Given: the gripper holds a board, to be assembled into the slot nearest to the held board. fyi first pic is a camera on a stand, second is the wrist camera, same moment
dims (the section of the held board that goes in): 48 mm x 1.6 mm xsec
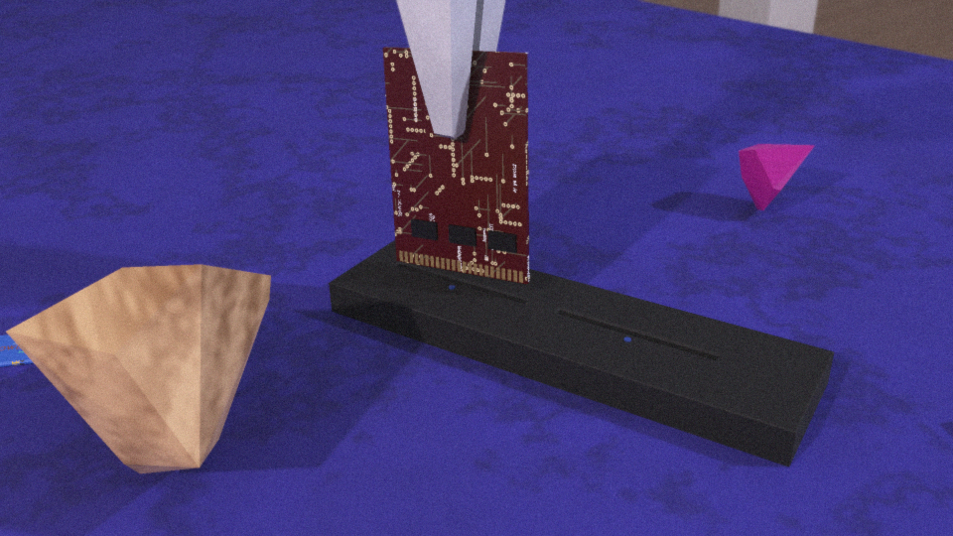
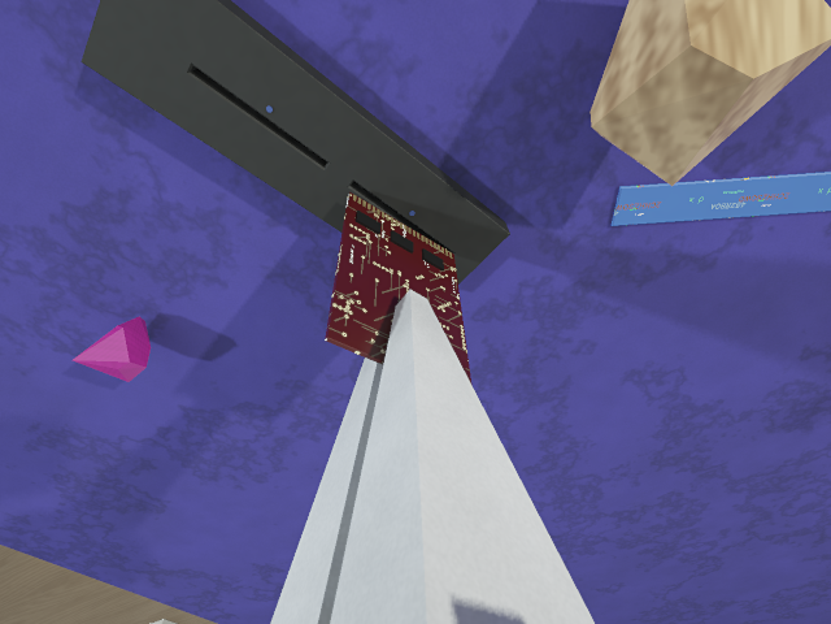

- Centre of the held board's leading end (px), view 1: [460, 271]
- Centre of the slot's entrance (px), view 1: [460, 281]
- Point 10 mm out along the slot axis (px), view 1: [459, 253]
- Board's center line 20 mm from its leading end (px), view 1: [458, 211]
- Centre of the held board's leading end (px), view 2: [404, 226]
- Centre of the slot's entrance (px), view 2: [404, 221]
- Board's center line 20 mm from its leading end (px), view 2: [404, 259]
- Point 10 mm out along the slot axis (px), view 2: [404, 234]
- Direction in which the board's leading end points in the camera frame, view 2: [-0.02, -0.71, 0.70]
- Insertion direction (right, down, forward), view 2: [-0.03, -0.61, 0.79]
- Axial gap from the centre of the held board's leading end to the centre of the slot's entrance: 0.0035 m
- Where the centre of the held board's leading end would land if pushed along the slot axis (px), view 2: [404, 222]
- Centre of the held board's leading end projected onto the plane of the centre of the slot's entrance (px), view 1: [460, 281]

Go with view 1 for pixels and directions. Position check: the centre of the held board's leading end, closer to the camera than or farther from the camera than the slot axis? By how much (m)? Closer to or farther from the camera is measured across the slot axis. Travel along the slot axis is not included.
0.0001 m farther

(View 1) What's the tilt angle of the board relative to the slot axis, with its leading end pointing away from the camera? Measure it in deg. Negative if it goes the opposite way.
-7.6

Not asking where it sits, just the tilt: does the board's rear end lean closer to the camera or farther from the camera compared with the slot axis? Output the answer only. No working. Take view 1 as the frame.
Farther

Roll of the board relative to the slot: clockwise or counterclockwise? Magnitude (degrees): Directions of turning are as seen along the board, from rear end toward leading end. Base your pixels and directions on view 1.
2.7° counterclockwise

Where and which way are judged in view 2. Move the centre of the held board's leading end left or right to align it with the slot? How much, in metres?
0.0002 m right
